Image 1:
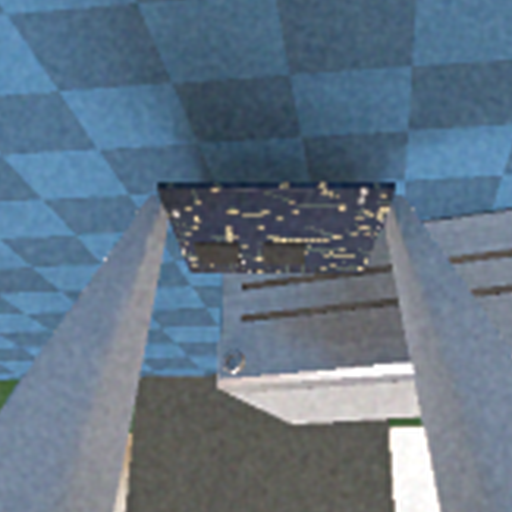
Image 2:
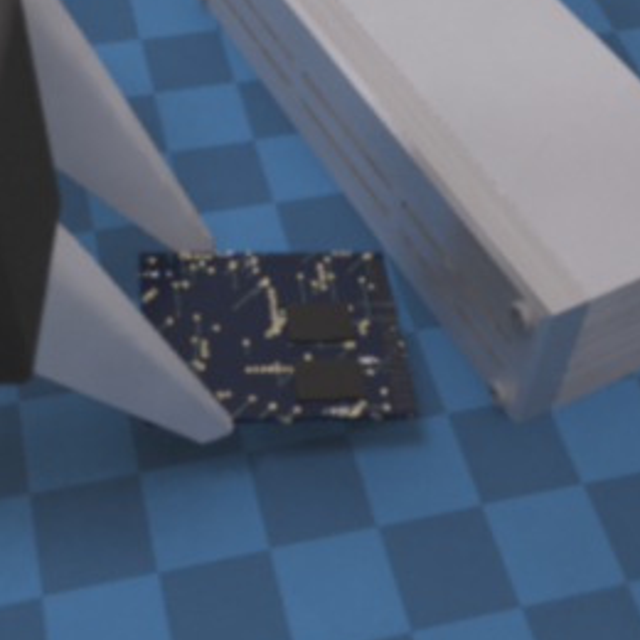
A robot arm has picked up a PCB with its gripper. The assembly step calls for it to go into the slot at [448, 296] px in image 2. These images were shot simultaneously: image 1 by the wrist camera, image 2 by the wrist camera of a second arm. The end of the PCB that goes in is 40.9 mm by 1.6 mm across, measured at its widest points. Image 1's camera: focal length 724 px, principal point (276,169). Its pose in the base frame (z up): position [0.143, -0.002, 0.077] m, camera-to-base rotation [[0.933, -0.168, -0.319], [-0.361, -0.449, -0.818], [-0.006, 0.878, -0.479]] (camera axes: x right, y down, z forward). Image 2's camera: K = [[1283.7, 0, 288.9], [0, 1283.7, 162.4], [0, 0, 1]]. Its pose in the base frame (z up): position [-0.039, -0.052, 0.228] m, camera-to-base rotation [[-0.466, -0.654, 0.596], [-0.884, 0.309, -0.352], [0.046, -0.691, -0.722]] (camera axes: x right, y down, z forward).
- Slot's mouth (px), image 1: (316,277)
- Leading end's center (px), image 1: (276,269)
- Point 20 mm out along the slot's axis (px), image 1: (289,249)
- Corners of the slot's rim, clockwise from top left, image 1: (241,283), (395,263), (396,271), (241,290)
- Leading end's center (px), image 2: (399,331)
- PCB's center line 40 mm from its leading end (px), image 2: (204,333)
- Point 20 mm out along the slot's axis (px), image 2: (367,329)
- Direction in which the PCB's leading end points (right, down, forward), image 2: [0.98, 0.01, 0.18]
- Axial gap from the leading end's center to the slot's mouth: 15.6 mm
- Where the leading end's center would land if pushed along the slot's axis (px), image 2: (462,304)
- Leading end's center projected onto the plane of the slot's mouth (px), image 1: (298,290)
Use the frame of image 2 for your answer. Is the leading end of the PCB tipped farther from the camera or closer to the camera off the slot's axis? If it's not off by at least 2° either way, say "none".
Closer
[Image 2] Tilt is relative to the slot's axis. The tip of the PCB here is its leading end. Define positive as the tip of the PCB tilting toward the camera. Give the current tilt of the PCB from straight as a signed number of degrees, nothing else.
6.5
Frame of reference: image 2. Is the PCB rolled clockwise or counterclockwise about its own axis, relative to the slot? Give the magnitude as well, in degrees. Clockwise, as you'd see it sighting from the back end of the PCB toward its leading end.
Clockwise, 0.6°
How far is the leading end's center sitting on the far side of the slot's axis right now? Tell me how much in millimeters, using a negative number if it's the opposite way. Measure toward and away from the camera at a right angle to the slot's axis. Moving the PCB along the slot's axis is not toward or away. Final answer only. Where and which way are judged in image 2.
-4.8
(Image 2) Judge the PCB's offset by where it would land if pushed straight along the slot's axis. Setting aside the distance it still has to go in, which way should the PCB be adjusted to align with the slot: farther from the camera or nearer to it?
Farther
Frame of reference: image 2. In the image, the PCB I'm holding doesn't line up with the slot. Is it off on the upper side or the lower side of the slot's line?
lower
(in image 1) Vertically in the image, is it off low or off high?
Low
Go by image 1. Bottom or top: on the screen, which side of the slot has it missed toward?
bottom
